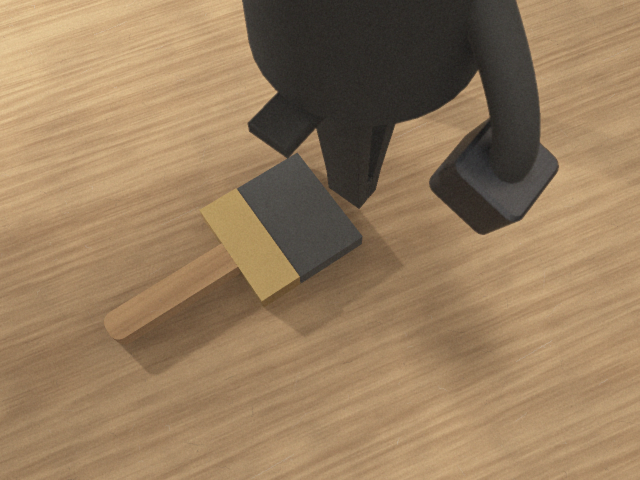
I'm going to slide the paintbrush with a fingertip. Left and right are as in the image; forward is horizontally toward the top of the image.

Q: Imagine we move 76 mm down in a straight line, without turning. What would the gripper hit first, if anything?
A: The paintbrush
